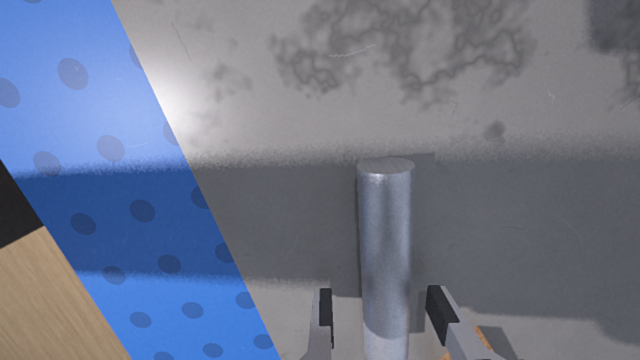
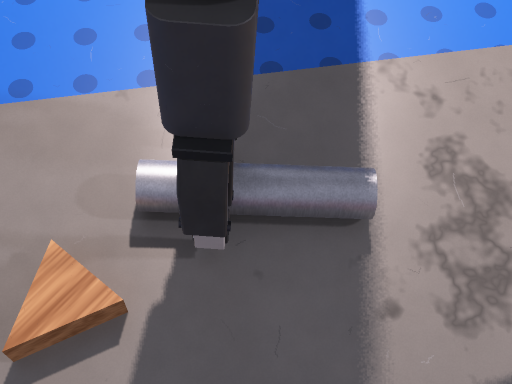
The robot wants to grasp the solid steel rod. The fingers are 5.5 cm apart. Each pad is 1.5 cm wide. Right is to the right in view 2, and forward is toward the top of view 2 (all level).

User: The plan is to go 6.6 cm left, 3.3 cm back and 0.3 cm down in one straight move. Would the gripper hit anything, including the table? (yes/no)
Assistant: yes
